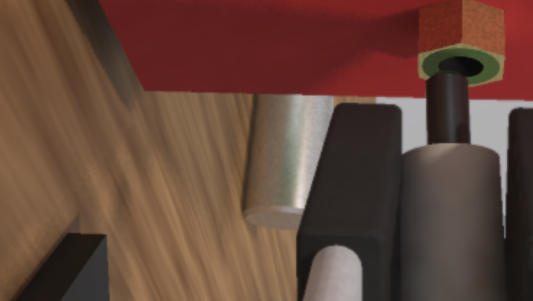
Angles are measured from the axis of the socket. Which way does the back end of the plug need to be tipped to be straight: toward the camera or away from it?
The back end needs to be tipped toward the camera.
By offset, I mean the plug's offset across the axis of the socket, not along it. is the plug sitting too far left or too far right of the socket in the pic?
too far left
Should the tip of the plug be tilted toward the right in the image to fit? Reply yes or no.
yes
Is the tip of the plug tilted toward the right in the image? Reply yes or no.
no
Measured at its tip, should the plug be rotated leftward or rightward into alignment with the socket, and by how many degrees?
Rightward, 3°
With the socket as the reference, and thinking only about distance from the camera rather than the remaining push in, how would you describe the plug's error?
Closer to the camera than the target
